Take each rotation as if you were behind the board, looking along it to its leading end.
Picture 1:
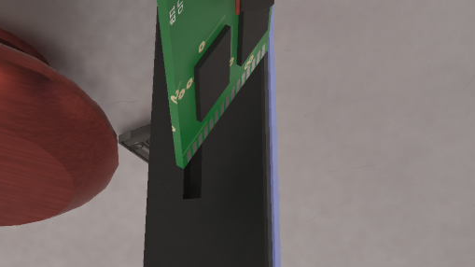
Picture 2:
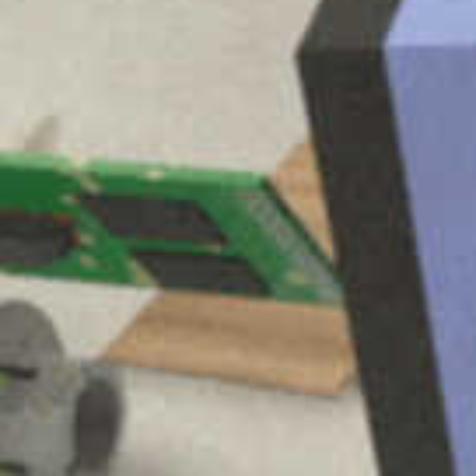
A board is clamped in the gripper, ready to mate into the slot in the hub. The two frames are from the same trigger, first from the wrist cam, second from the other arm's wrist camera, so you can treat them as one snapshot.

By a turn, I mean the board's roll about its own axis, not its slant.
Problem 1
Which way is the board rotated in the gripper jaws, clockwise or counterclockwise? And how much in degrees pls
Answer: Clockwise, 31°
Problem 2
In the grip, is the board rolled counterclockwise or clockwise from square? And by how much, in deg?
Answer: Clockwise, 31°
